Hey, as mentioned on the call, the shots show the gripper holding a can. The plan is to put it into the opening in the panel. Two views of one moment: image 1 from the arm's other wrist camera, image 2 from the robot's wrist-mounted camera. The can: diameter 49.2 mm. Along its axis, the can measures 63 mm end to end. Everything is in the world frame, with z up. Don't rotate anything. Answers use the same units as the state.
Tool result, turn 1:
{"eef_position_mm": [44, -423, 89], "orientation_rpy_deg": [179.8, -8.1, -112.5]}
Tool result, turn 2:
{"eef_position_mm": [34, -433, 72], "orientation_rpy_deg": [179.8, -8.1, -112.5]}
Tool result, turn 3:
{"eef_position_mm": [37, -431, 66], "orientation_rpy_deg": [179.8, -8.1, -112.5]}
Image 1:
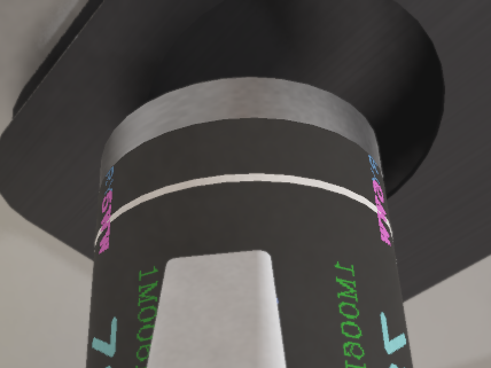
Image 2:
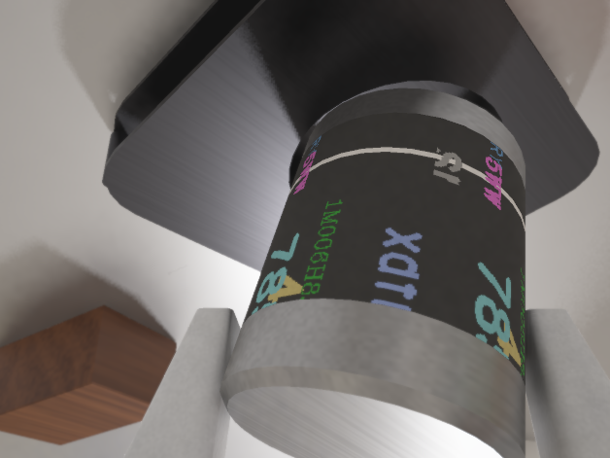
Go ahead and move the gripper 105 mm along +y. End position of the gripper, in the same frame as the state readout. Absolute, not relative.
[37, -326, 66]
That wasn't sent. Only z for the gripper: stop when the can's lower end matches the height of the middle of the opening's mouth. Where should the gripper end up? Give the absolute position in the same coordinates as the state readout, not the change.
[37, -431, 56]
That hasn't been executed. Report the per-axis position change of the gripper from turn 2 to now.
[3, 2, -6]
